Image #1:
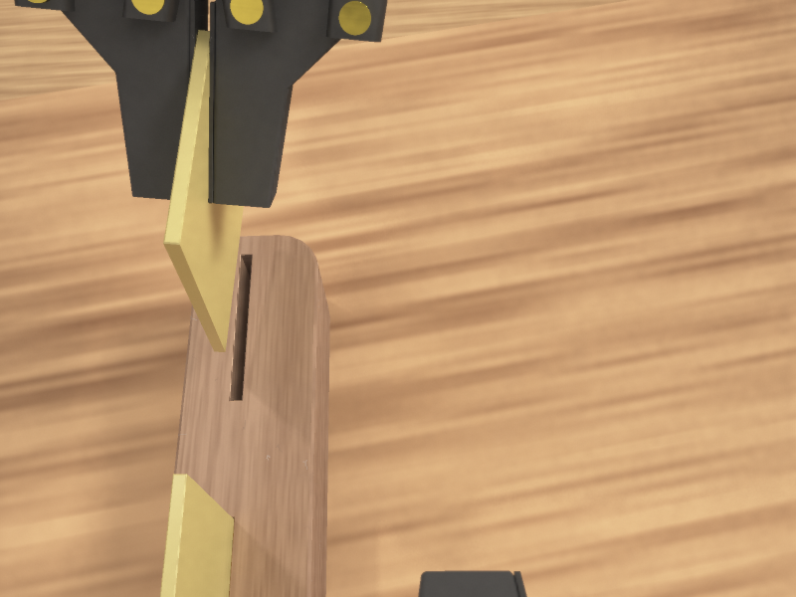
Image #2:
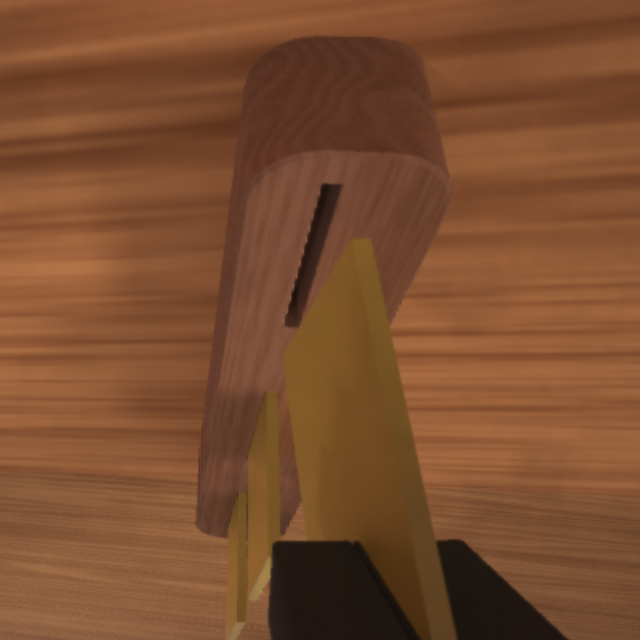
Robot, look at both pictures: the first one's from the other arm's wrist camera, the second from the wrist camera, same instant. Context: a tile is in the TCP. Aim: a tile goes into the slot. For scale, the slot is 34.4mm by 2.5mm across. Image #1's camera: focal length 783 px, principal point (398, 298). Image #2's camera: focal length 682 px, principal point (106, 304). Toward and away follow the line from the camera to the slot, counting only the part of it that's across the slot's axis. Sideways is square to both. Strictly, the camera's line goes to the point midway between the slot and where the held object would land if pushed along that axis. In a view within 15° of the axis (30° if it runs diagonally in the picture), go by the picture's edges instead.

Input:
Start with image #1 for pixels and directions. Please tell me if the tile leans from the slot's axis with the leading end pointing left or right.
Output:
Left

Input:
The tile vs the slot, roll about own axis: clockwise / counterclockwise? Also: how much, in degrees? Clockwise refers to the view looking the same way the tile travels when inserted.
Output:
Clockwise, 4 deg

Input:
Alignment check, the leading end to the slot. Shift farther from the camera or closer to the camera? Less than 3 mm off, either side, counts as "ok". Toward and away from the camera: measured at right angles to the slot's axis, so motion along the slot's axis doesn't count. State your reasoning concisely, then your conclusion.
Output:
Image #1: leading end at (230, 271), slot at (241, 323)
Image #2: leading end at (318, 305), slot at (308, 266)
Let g be the gap along the axis, d the offset away from image #1's camera, and s the offset to the right in image #1
s ≈ 2.4 mm
In image #1 it looks 10.6 mm out along the axis: 0.48 g + 0.88 d - 0.01 s = 10.6
In image #2 it looks 5.4 mm out along the axis: 0.78 g - 0.6 d - 0.14 s = 5.4
Solving: g = 11.7 mm, d = 5.7 mm
Answer: Closer

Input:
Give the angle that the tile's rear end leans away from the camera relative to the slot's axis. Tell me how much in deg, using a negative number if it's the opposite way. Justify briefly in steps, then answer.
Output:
If it were straight, the tile would be seen about 32° from end-on
It's seen about 22° from end-on
Its rear end leans 32 - 22 = 10° closer to the camera, so its leading end points farther from the camera
Answer: -10
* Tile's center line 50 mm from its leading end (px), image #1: (193, 145)
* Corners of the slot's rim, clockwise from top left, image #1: (240, 254), (252, 254), (242, 400), (229, 400)
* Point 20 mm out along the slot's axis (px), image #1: (219, 278)
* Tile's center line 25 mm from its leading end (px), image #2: (350, 494)
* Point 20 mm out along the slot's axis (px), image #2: (315, 381)
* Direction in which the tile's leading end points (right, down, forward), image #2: [-0.01, -0.89, 0.45]
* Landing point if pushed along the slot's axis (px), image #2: (314, 239)
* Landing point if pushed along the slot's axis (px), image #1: (242, 298)
